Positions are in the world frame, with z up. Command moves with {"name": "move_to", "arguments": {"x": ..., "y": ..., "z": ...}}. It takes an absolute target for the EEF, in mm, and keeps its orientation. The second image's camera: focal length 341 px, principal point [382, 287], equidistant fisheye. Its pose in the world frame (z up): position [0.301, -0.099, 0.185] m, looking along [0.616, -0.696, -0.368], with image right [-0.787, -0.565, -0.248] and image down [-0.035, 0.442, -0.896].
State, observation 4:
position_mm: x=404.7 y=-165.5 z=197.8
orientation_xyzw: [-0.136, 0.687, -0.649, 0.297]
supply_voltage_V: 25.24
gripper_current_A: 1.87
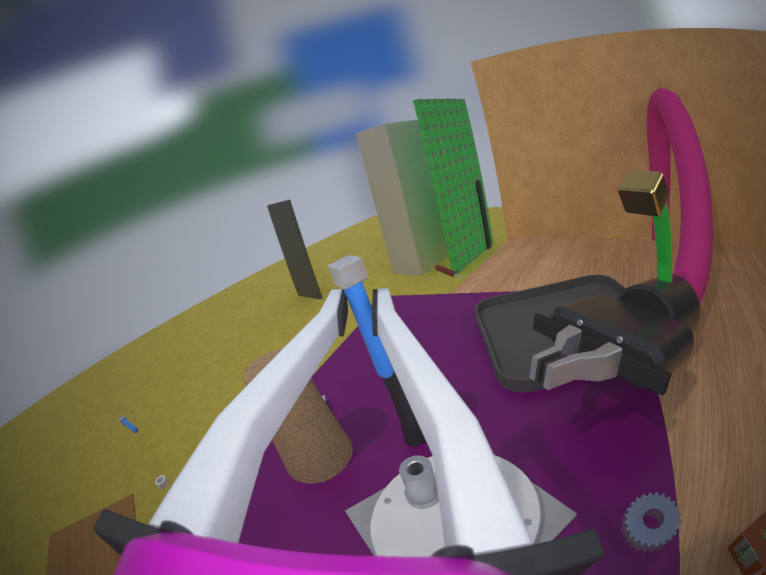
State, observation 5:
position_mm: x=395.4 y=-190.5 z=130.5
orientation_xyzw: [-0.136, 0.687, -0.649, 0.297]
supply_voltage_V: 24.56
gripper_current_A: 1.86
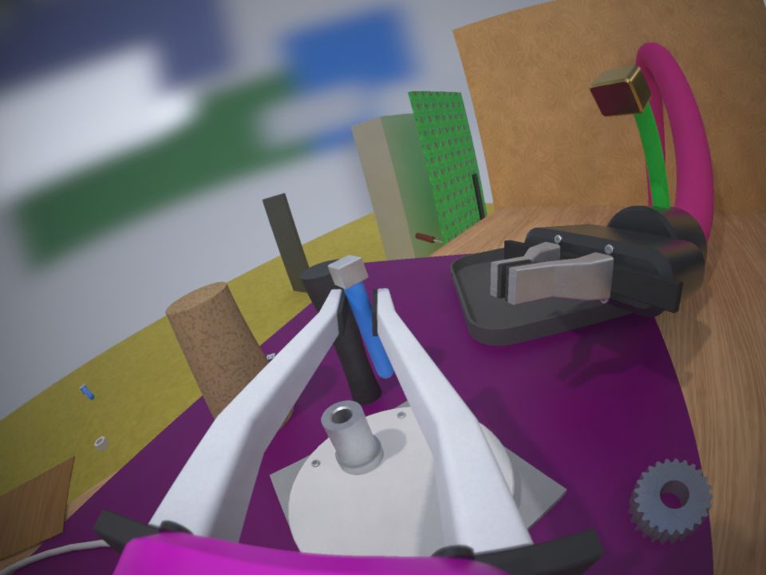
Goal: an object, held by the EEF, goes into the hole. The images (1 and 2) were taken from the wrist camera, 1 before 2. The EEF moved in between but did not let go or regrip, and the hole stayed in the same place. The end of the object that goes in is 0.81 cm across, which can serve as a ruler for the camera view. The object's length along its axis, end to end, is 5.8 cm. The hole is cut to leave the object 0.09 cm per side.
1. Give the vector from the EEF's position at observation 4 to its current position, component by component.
x=-9.3 y=-25.0 z=-67.3
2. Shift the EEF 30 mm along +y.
{"name": "move_to", "arguments": {"x": 395.4, "y": -160.5, "z": 130.5}}
